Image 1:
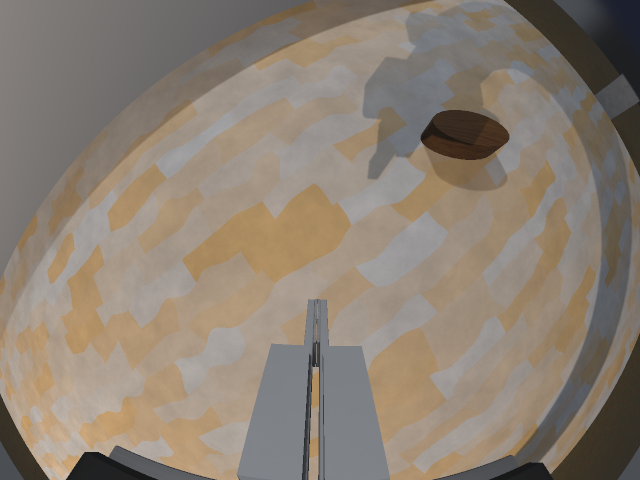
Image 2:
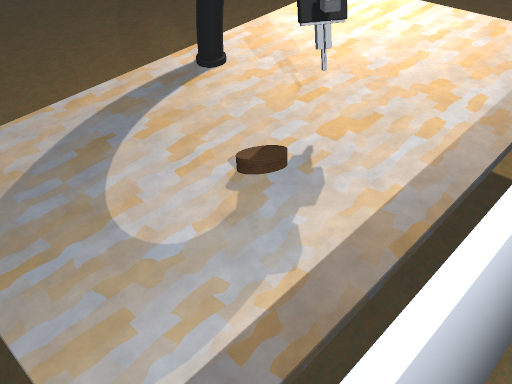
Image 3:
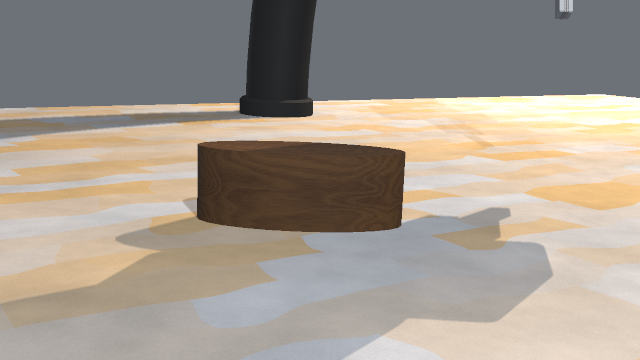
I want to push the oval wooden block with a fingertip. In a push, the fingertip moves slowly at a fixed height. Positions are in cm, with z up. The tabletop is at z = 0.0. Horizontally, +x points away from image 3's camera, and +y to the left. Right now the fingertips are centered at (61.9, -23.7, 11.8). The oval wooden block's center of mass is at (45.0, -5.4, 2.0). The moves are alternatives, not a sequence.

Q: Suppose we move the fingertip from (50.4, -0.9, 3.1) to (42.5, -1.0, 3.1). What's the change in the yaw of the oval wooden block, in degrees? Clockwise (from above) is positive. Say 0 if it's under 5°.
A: -35

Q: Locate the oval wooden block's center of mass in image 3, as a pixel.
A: (300, 184)

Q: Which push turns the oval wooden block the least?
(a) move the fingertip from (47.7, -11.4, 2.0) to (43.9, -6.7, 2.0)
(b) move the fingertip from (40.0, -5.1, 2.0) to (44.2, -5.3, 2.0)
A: (b)

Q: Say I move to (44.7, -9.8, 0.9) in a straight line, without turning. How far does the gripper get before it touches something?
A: About 22.6 cm

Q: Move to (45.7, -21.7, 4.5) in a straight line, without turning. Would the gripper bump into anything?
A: No

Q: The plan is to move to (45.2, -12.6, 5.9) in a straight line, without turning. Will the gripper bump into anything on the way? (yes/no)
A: no

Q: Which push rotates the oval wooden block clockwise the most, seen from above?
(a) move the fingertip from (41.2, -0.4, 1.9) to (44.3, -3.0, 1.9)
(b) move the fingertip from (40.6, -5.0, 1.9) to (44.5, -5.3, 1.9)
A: (a)

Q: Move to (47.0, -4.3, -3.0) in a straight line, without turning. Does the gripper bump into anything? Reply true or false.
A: true
